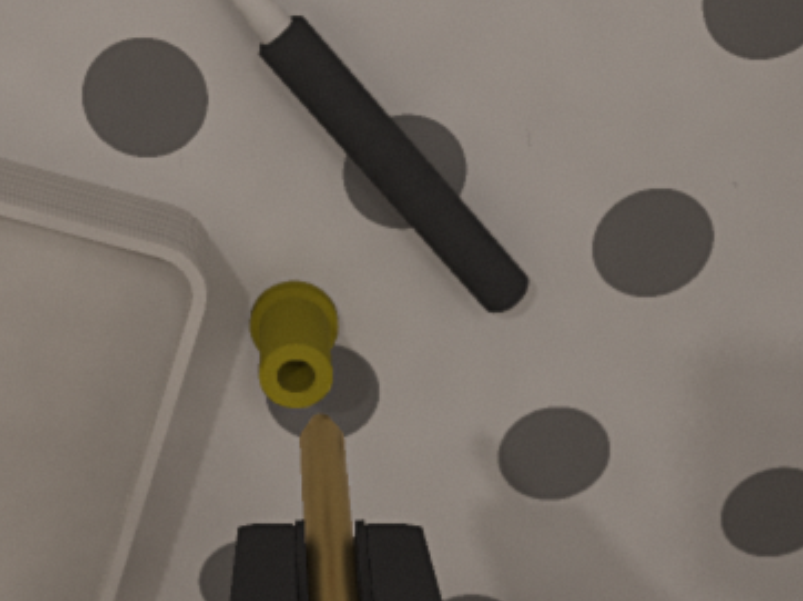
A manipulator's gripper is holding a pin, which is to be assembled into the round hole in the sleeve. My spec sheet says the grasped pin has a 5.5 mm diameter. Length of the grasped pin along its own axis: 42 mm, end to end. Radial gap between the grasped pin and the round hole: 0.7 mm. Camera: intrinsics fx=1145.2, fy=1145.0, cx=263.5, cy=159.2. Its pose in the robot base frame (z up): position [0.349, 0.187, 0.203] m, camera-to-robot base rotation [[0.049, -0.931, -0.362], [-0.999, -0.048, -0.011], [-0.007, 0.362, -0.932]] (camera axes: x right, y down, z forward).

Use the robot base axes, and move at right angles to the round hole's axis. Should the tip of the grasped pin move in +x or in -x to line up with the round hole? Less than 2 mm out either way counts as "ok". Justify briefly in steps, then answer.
Move right ≈ -3.4 mm, along [0.10, -0.99, 0.00]
Move away from the camera ≈ 30.6 mm, along [-0.99, -0.10, 0.00]
x: -3.4 × 0.1 + 30.6 × -0.99 = -30.6 mm
=> -x
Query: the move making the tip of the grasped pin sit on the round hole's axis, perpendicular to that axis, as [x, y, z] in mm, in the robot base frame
[-30.7, 0.2, 0.0]
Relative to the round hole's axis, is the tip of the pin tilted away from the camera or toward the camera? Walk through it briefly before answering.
Tip at (320, 421)
20 mm back along its center line: (328, 541)
If it were straight, that would be at (328, 527)
The difference has a component of 15.3 px away from the camera
At about 7.44 px/mm, that's 15.3 / 7.44 = 2.1 mm
Its tail end leans asin(2.1 / 20) = 6° that way, so its tip points toward the camera
=> toward
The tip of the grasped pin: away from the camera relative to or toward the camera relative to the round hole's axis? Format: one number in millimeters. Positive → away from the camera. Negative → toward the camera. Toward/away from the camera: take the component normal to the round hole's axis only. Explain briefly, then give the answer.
Tip at (320, 421), round hole at (295, 377)
Gap along the axis ≈ 59.3 mm
Pushed straight in, it lands at (307, 225)
Its miss has a component of 151.9 px toward the camera
Scale that way ≈ 4.97 px/mm
Offset = 151.9 / 4.97 = 30.6 mm
=> -30.6
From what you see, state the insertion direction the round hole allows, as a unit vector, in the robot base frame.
[0.00, 0.00, -1.00]
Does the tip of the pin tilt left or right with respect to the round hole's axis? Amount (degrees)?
0°
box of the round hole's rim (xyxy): [276, 361, 314, 394]
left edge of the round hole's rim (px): (276, 378)
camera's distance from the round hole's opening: 21.4 cm
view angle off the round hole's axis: 32°
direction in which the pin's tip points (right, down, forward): [0.00, -0.46, 0.89]
